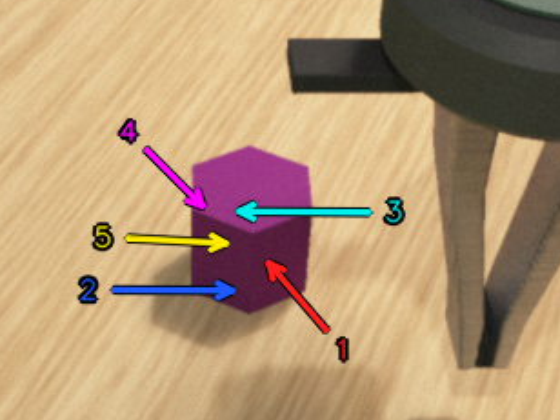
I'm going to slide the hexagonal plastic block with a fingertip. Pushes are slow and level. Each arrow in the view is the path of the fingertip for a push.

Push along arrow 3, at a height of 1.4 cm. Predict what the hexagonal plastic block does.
It slides, and turns counterclockwise by about 35° (seen from above).
